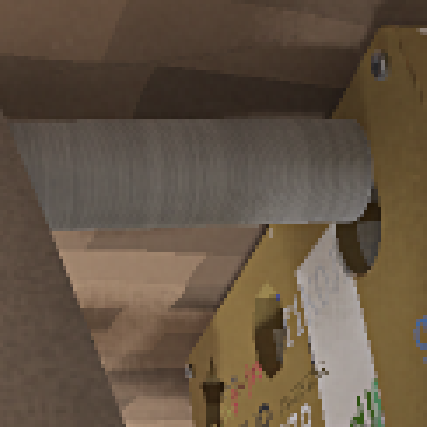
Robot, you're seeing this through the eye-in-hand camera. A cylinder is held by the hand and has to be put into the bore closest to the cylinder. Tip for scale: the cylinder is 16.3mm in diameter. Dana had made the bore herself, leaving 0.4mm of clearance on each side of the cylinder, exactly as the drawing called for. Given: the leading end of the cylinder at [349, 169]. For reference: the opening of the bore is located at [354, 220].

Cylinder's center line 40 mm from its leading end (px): [104, 174]
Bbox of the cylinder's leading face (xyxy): [328, 118, 372, 221]
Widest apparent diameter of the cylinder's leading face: 103 px
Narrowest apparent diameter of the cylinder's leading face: 45 px
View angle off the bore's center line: 63 deg
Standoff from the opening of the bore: 0 mm
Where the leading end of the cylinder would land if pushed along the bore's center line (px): [350, 169]
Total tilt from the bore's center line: 0 deg
